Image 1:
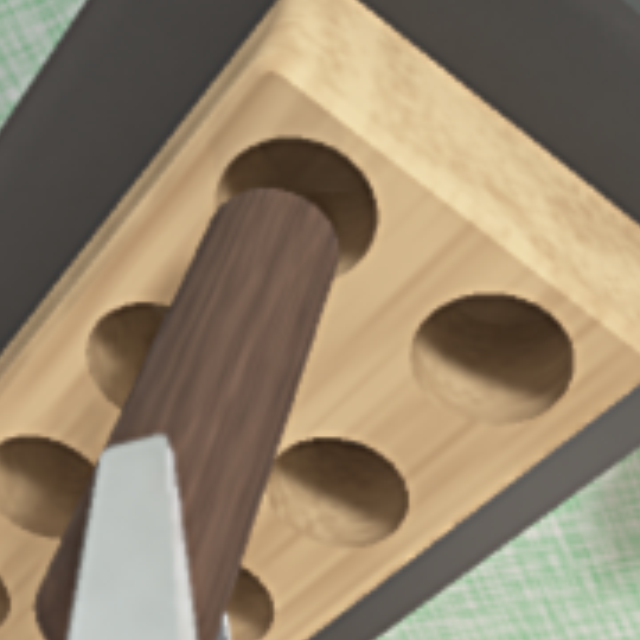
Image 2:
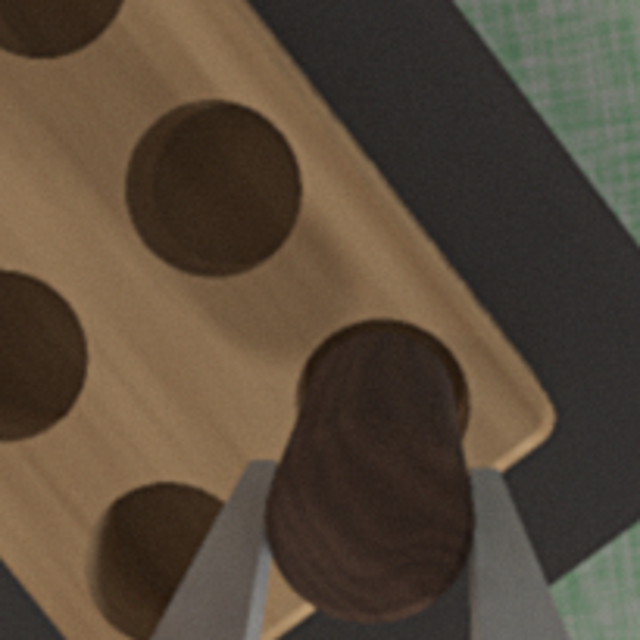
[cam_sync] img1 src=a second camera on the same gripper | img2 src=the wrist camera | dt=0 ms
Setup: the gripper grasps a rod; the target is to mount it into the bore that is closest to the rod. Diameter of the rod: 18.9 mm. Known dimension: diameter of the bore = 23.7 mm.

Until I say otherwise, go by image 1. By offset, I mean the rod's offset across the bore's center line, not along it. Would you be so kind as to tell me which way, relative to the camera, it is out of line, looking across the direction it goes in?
Away from the camera
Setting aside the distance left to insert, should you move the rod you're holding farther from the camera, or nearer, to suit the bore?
Nearer
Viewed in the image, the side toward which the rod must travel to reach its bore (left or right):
Right
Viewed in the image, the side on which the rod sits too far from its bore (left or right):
Left
